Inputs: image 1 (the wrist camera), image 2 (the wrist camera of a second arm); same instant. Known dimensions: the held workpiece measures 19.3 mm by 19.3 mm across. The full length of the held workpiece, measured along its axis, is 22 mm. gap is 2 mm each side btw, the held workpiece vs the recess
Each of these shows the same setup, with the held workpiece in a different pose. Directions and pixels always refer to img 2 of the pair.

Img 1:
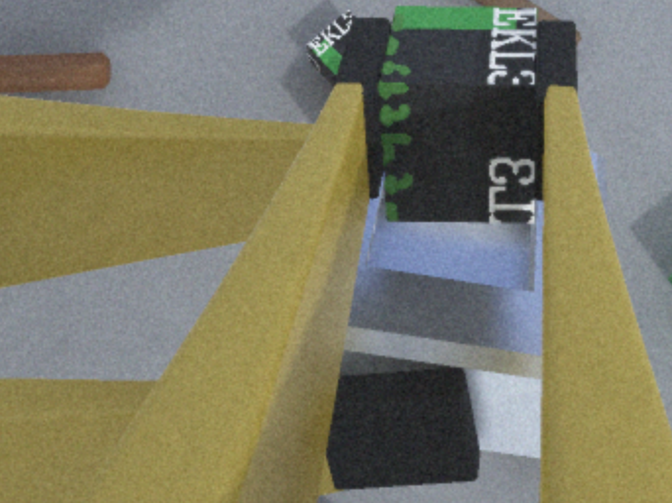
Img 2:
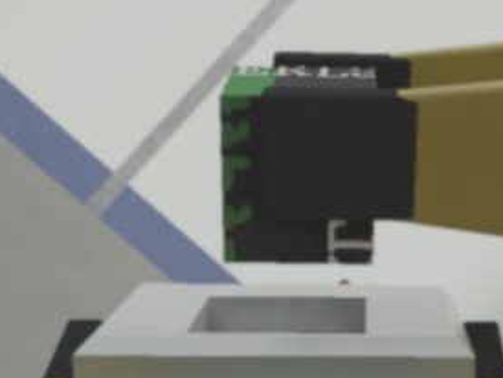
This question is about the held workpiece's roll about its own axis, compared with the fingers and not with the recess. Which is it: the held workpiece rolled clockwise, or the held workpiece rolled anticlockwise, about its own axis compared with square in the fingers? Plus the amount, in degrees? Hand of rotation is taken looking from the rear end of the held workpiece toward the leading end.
0.0°

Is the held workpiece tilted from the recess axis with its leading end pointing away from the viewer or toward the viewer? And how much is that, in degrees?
away, 10.1°

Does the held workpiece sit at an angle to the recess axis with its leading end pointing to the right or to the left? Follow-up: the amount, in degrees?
left, 0.3°

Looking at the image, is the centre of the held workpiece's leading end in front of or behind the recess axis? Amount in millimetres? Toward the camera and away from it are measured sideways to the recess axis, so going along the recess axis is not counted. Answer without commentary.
in front, 0.4 mm

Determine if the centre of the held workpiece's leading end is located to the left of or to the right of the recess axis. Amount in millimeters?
right, 2.7 mm

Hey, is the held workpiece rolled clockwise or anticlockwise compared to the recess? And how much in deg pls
anticlockwise, 0.8°

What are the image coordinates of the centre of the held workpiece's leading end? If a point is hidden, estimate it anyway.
[301, 240]

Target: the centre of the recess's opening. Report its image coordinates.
[282, 313]

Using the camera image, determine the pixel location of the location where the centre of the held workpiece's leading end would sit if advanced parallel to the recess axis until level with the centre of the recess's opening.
[301, 314]

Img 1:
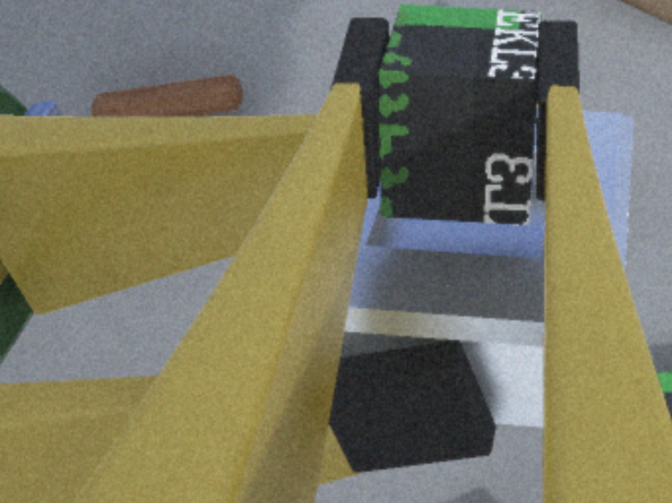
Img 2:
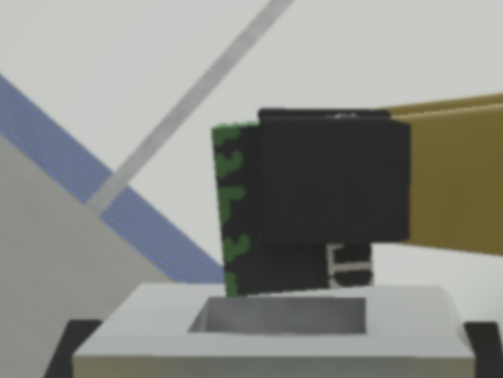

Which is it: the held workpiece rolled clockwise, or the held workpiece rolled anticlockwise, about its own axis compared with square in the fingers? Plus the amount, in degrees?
clockwise, 1.6°

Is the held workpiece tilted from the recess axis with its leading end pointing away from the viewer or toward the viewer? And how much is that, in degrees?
toward, 1.6°

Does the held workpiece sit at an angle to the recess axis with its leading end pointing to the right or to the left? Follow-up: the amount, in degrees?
right, 4.1°

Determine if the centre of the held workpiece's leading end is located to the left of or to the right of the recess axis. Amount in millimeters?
right, 2.4 mm

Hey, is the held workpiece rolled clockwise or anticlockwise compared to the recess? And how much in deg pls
anticlockwise, 3.6°

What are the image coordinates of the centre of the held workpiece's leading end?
[299, 279]

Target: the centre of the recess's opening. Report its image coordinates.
[282, 313]

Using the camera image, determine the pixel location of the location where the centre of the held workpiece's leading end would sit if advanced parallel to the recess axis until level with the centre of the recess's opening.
[300, 313]
